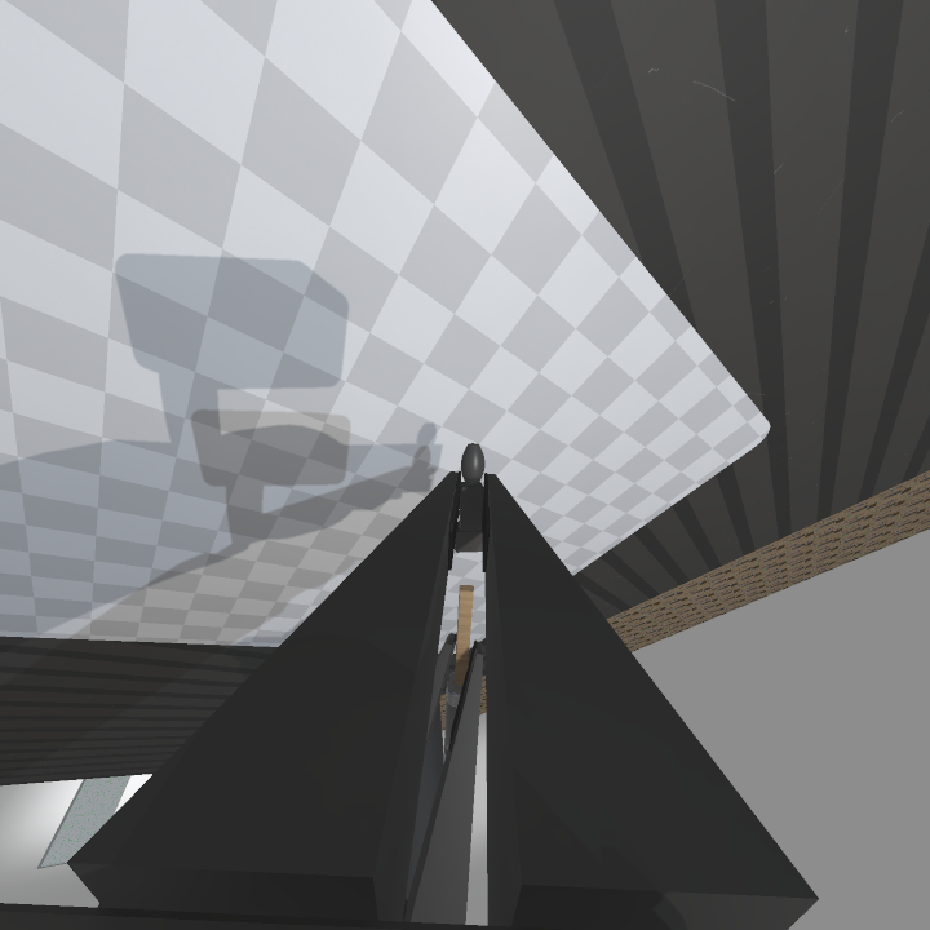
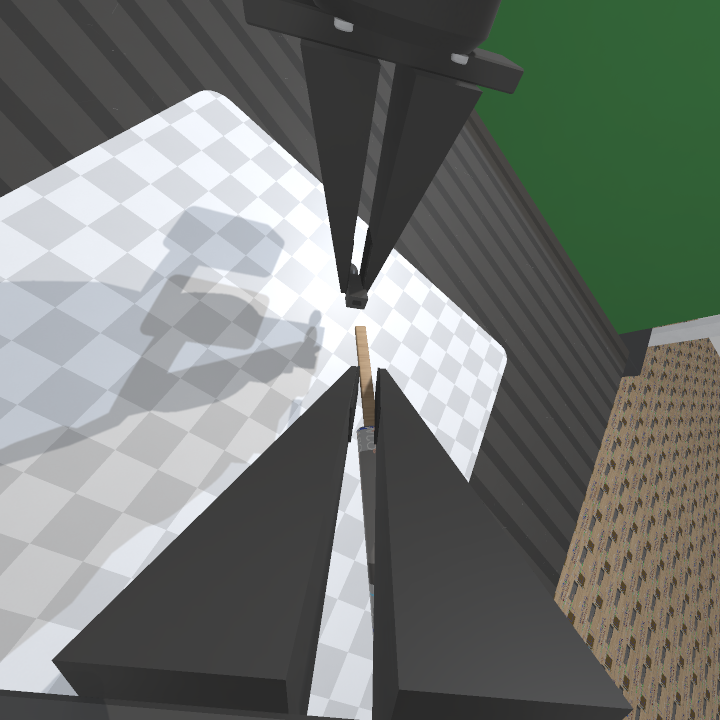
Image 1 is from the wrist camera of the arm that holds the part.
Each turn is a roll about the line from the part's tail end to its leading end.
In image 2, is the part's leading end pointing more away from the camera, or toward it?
Toward
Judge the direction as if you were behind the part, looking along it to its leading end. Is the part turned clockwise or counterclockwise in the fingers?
Counterclockwise
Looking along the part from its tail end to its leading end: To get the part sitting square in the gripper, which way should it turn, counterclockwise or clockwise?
Clockwise
